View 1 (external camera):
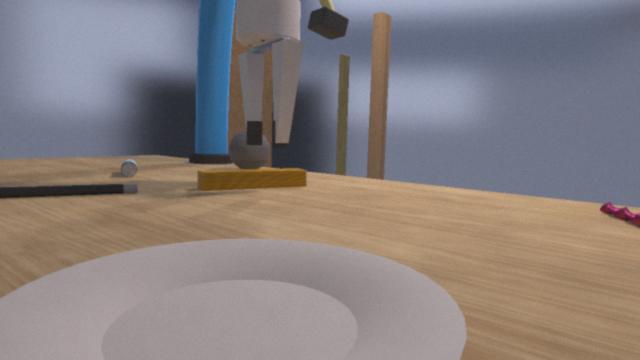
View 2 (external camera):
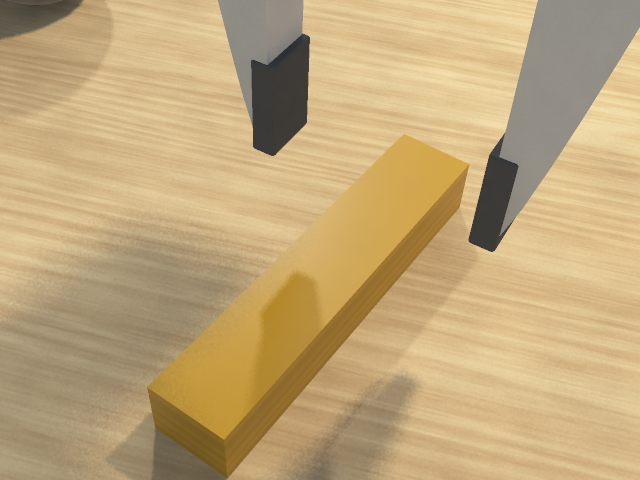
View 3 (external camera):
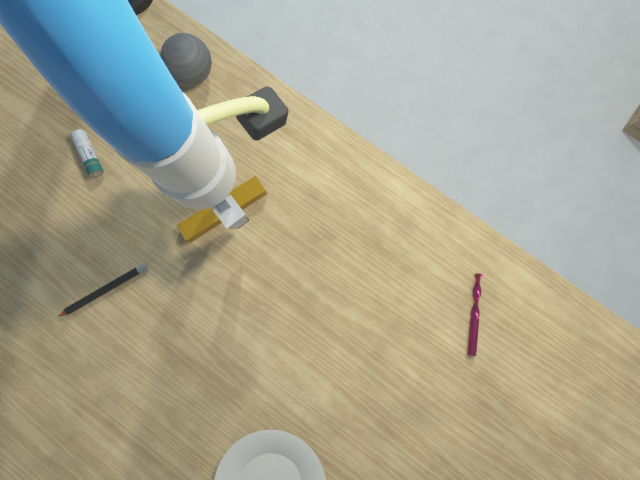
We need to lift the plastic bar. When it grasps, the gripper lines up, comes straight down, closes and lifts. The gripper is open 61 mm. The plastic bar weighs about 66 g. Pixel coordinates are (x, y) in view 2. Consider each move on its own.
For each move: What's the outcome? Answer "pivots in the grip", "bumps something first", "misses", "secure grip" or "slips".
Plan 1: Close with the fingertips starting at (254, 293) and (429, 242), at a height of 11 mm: bumps something first
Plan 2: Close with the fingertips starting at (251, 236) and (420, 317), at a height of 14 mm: secure grip
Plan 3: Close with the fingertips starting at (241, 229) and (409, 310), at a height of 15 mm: secure grip
